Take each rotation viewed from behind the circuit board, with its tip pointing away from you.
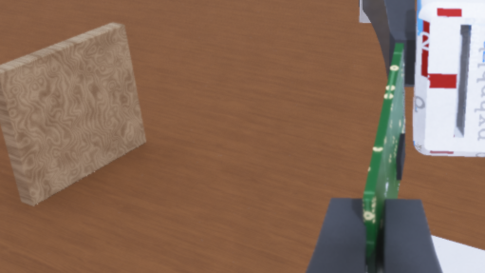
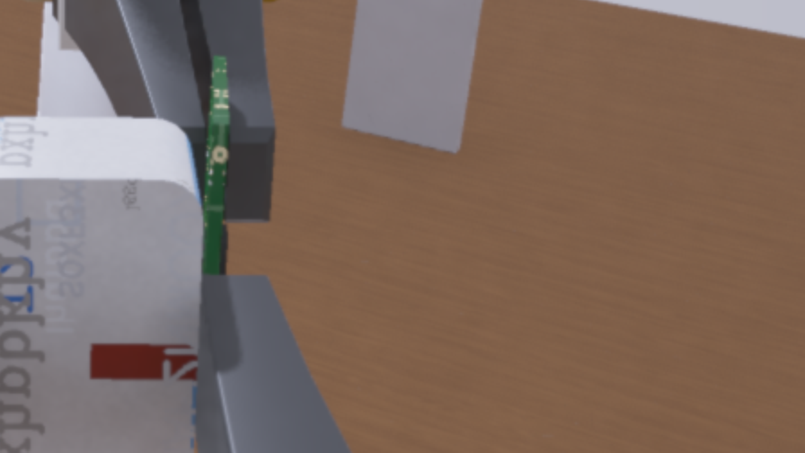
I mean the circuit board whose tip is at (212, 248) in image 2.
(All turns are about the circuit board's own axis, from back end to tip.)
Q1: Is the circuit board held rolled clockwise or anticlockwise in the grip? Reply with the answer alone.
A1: Anticlockwise
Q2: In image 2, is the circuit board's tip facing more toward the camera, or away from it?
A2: Toward
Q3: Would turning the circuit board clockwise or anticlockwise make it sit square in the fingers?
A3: Clockwise
